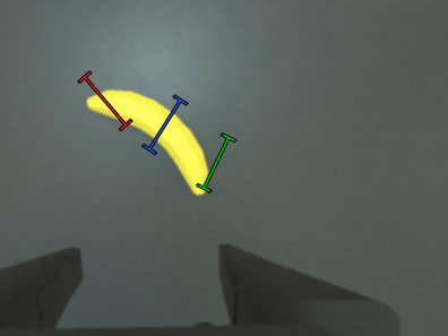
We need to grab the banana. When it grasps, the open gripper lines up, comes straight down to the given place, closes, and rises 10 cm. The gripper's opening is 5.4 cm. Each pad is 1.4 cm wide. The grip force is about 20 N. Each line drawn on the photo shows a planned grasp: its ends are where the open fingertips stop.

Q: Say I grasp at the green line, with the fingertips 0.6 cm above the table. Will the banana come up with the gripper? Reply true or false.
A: false
